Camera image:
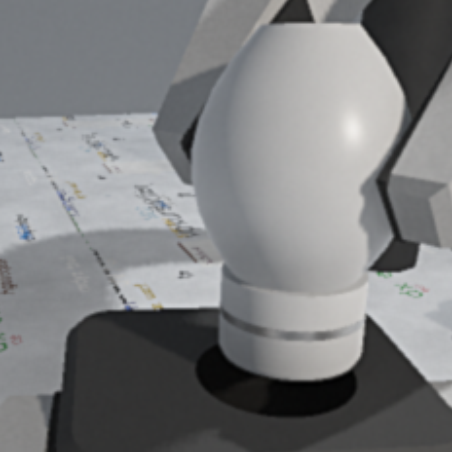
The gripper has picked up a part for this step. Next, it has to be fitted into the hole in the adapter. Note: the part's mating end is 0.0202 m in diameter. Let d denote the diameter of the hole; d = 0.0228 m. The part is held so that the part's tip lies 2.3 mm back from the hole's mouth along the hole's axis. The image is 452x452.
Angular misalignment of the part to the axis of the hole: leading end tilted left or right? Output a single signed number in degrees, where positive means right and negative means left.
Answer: 1

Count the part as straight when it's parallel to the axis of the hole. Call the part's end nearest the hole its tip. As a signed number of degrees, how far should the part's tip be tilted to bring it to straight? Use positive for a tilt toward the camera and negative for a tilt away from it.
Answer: -3°

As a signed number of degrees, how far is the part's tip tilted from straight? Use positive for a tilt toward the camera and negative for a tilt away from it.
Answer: +3°

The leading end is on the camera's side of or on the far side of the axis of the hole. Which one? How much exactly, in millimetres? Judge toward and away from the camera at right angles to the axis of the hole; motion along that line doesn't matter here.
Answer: Far side, 3.3 mm

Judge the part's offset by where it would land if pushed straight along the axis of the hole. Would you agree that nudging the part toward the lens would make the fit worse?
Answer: No

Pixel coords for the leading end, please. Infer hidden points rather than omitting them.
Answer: (288, 348)

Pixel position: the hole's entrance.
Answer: (275, 372)

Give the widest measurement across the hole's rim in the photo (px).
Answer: 163 px

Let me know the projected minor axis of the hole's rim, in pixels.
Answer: 80 px

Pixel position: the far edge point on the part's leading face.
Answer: (290, 322)

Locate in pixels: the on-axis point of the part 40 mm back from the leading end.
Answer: (307, 61)

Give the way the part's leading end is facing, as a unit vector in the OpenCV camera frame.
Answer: [0.00, 0.95, 0.30]

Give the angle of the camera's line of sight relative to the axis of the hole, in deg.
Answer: 60 degrees

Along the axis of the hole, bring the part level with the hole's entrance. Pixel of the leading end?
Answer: (287, 362)

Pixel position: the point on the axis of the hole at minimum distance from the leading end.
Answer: (276, 358)

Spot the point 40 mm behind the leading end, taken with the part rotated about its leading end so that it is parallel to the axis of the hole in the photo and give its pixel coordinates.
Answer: (313, 62)

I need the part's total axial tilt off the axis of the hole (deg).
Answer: 3 degrees
